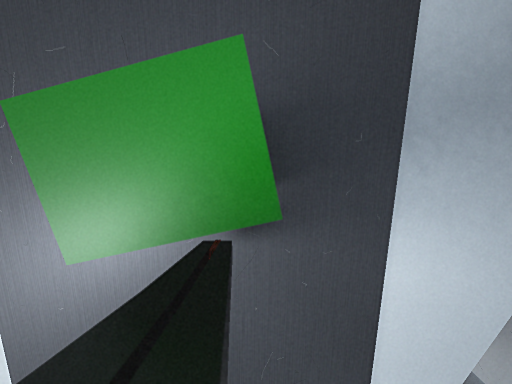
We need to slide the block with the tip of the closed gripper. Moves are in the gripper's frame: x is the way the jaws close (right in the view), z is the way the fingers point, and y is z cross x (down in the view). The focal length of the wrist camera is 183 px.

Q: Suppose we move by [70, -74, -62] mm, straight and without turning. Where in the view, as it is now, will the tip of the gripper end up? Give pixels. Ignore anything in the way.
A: [460, 60]

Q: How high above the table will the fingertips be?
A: 78 mm

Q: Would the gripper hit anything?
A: Yes.
